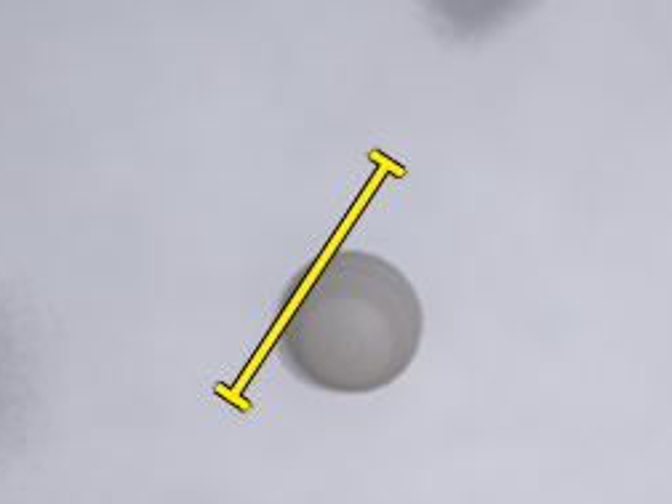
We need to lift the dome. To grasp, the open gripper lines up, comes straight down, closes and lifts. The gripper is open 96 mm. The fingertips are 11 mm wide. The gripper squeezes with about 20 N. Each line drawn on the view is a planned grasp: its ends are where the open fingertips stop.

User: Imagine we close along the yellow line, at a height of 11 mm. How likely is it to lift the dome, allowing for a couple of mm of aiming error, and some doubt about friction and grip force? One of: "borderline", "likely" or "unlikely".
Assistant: unlikely
